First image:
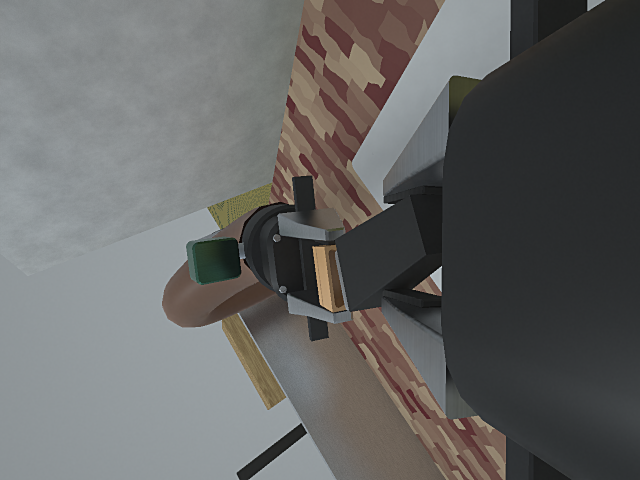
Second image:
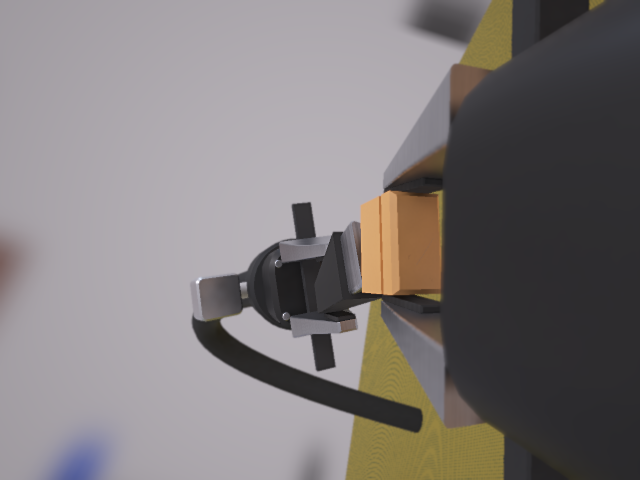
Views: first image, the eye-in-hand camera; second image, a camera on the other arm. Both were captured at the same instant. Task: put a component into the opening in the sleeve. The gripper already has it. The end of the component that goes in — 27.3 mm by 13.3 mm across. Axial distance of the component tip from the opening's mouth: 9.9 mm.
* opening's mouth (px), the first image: [345, 277]
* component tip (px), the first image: [353, 279]
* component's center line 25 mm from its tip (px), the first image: [373, 264]
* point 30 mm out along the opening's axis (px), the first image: [371, 283]
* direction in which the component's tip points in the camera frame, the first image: [-0.24, 0.31, 0.92]
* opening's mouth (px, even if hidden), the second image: [382, 248]
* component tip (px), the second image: [371, 250]
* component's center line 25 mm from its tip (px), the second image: [350, 271]
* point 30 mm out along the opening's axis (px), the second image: [352, 254]
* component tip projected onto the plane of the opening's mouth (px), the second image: [383, 248]
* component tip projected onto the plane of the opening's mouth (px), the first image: [345, 277]
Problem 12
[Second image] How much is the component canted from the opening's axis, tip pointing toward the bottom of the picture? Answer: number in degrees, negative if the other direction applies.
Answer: -18
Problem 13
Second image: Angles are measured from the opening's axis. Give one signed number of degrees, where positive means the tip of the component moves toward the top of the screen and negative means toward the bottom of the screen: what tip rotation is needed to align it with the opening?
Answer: -18
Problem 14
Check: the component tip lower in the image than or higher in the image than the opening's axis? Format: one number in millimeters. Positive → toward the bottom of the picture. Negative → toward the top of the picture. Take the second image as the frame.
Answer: 0.0
